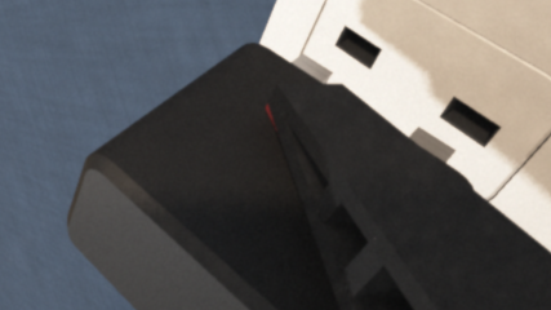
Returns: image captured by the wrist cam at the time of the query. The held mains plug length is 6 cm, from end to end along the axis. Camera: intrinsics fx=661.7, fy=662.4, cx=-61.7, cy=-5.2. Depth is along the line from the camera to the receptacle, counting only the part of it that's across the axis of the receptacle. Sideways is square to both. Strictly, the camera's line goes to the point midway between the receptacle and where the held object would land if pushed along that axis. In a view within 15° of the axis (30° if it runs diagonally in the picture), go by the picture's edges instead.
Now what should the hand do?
Tilt the held mains plug's tail end 7.1 degrees up in the image and 5.8 degrees away from the camera, pivoting on its tip. Twist it 2.4 degrees counterclockwise, as seen from its tail end. Then guide it straight in.

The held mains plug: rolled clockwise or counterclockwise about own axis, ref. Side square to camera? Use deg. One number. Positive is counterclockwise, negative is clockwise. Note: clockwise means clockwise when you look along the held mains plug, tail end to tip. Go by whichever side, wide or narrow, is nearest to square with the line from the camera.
7.6

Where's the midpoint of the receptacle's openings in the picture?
(410, 82)

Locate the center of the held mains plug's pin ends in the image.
(370, 104)

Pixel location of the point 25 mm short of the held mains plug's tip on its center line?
(299, 171)

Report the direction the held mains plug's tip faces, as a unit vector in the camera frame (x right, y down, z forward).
[0.79, -0.37, 0.49]

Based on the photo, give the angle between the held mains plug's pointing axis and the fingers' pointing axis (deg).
53.4 degrees

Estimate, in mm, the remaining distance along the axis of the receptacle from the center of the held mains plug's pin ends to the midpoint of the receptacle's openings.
11.2 mm

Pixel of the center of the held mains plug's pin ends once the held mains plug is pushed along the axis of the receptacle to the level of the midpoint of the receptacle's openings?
(407, 81)

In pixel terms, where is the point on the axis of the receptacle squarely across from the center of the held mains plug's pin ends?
(372, 105)
